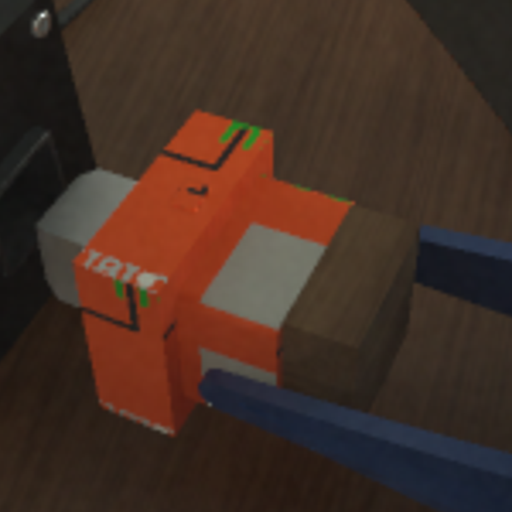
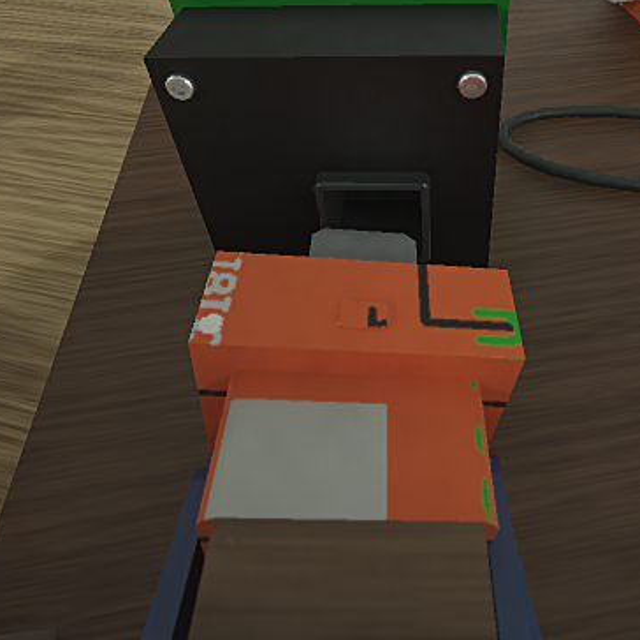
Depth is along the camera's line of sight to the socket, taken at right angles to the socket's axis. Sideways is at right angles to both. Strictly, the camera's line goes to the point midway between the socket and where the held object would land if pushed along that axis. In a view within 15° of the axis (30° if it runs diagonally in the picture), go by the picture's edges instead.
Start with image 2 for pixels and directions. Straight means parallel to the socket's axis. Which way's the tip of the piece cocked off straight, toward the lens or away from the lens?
Away
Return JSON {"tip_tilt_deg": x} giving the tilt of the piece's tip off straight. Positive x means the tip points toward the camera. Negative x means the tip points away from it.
{"tip_tilt_deg": -2}
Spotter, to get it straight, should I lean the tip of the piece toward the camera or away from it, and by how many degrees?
Toward the camera, 2°
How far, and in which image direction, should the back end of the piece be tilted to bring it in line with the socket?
4° to the left
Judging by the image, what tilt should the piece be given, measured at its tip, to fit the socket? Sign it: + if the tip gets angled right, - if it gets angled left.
4°
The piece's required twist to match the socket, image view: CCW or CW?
CCW
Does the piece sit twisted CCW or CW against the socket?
It sits twisted 9° CW.
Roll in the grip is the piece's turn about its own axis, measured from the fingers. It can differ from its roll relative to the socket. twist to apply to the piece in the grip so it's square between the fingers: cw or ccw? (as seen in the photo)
ccw
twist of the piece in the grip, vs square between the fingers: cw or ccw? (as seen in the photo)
cw
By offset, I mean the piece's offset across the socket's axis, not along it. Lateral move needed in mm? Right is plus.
2 mm
